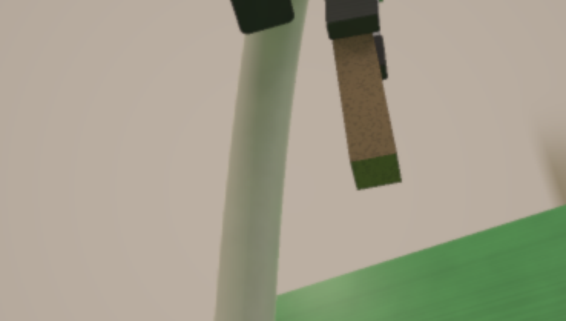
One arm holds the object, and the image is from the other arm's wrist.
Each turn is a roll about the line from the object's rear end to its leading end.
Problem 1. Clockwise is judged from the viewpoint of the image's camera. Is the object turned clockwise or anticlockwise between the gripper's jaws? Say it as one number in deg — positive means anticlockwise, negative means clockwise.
0
